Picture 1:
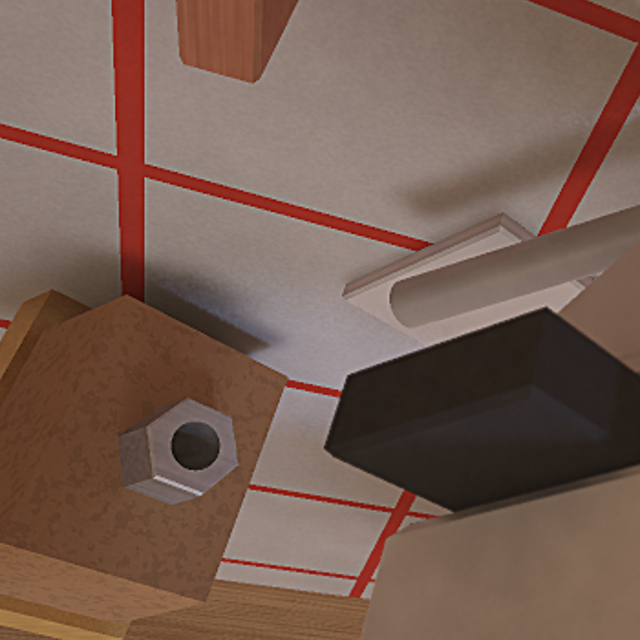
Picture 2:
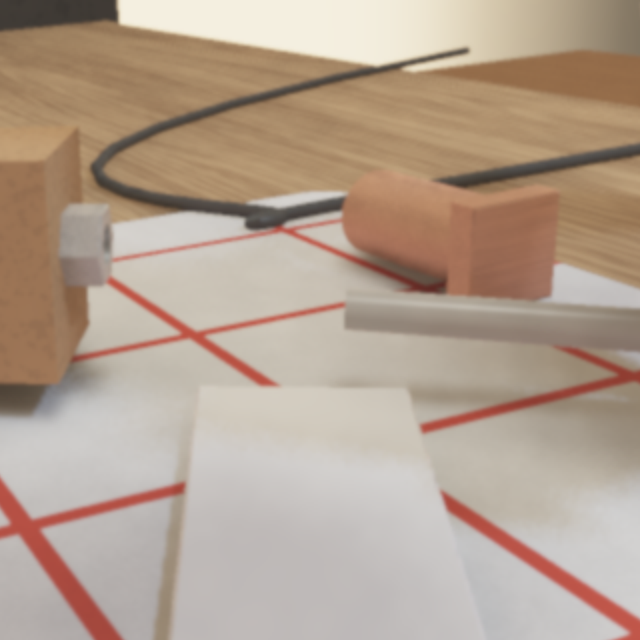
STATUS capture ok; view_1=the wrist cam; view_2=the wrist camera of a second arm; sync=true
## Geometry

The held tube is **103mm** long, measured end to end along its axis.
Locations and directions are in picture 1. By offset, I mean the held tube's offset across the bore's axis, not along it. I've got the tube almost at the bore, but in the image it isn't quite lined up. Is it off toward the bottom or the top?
top
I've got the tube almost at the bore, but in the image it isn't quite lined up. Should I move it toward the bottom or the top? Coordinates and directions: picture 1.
bottom
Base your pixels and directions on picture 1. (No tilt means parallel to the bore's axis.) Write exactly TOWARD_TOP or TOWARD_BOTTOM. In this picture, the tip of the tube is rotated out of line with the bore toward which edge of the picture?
TOWARD_TOP
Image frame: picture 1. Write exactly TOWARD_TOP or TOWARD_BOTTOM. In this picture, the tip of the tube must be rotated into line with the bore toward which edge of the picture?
TOWARD_BOTTOM
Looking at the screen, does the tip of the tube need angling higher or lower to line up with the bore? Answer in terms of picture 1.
Lower
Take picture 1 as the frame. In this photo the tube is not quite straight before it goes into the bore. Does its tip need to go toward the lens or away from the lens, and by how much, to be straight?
Away from the lens, 5.1°
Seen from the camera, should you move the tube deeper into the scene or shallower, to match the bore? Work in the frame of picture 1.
Shallower
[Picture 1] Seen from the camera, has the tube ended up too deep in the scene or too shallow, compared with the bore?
Too deep
